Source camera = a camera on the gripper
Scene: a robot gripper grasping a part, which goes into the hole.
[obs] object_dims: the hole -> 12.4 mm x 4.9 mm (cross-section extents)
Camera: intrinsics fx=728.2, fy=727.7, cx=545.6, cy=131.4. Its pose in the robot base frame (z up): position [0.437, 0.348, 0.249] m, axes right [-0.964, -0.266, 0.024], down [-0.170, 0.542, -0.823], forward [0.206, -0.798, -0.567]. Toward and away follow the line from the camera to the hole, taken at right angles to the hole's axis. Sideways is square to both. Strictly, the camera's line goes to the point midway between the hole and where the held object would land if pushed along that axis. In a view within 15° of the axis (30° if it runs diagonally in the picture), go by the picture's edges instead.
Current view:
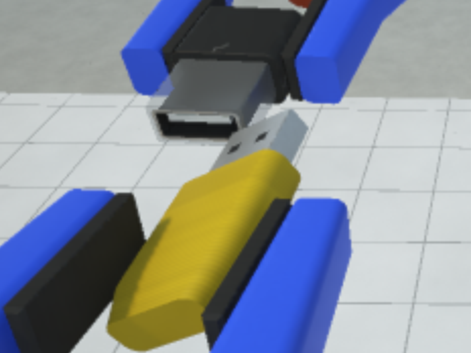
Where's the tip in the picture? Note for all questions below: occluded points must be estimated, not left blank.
(270, 130)

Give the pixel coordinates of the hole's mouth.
(198, 126)

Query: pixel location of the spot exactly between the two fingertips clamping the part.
(211, 225)

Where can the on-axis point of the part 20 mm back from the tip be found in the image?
(220, 221)

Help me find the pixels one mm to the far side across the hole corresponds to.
4.6

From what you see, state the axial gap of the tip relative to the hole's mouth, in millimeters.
0.2

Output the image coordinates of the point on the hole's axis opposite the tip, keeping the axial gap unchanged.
(198, 127)

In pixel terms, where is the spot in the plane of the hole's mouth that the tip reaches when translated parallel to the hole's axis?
(271, 129)

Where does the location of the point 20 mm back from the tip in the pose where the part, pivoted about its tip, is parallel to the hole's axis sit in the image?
(223, 223)

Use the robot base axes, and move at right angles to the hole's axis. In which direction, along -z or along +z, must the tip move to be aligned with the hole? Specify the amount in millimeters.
0.2 mm +z

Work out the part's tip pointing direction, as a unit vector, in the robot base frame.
[0.22, -0.97, 0.06]

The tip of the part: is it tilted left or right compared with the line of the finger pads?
right

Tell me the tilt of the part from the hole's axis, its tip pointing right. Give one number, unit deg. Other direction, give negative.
1

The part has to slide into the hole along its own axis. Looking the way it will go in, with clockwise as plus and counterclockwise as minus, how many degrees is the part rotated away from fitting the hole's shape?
-29°

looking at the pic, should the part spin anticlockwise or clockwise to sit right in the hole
clockwise

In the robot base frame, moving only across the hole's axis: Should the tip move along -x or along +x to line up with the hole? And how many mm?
11.0 mm +x

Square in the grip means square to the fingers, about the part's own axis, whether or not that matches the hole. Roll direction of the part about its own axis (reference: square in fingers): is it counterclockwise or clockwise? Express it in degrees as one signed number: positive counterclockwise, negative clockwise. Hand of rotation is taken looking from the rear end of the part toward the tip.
29

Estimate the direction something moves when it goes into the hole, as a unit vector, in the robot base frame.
[0.24, -0.97, 0.07]
